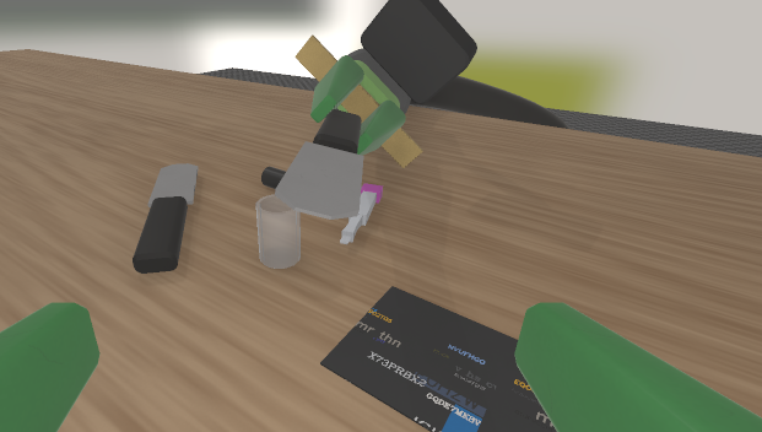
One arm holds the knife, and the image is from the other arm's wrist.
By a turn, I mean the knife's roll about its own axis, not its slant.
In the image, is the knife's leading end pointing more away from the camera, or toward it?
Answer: toward

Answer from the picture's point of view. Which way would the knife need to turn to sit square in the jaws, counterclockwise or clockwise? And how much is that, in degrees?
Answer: clockwise, 30 deg
